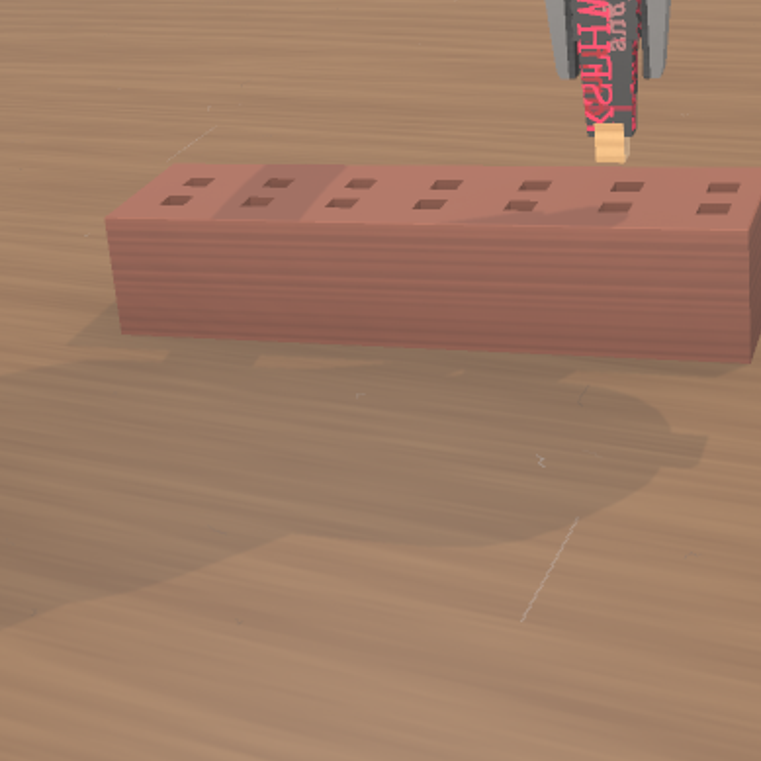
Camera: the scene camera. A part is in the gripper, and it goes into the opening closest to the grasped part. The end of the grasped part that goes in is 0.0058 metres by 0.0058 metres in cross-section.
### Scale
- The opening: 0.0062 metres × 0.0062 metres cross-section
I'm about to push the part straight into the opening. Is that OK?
Yes. It's lined up and straight, so slide it straight in.
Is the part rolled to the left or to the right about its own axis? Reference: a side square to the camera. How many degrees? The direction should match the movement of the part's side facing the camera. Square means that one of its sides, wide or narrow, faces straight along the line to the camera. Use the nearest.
Hard to tell from this view: somewhere between 37° left and 5° left. A closer look or another angle would help.
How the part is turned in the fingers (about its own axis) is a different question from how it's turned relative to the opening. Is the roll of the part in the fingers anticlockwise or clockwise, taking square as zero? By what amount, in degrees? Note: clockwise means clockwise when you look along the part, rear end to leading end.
Hard to tell from this view: somewhere between 27° clockwise and 4° anticlockwise. I'd look again from closer, or from another side.
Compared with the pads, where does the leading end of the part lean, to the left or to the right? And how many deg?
0°
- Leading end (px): (613, 158)
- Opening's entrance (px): (615, 207)
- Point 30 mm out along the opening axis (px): (609, 65)
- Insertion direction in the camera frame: [0.11, 0.93, 0.36]
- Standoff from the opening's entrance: 10.5 mm
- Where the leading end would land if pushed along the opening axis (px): (615, 207)
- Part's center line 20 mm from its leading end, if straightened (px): (609, 62)
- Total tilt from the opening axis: 0°
